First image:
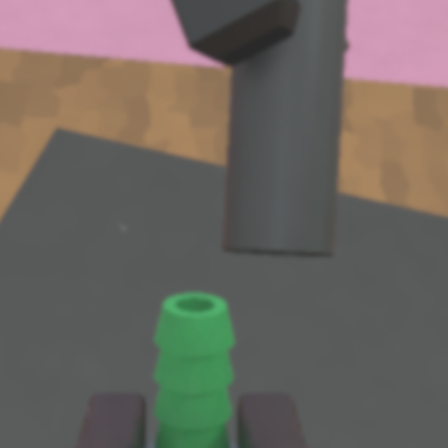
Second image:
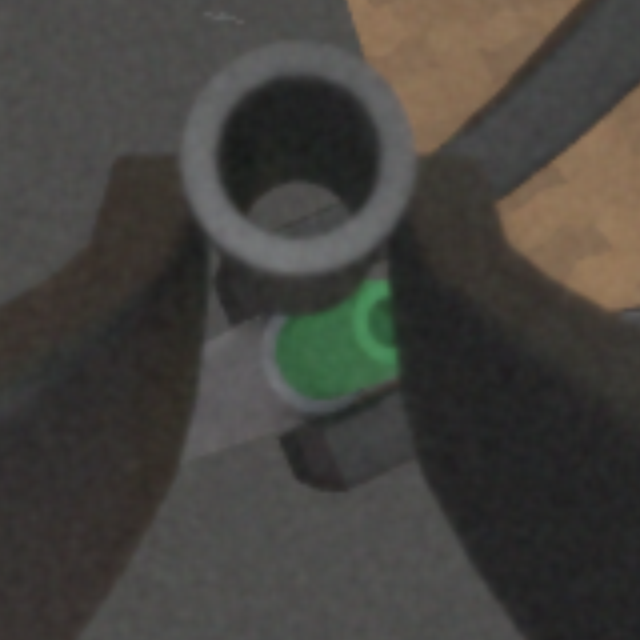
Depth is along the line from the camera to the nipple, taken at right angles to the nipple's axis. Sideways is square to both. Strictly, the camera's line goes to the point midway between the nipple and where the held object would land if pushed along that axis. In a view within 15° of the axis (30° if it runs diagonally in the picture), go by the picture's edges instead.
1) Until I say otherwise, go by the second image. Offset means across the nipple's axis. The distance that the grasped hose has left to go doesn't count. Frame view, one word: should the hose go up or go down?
down
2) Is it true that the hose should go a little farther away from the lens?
Yes
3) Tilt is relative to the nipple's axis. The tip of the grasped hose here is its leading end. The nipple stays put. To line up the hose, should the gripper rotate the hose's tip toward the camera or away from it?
Rotate the tip 20° toward the camera.
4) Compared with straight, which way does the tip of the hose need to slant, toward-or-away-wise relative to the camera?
Toward the camera
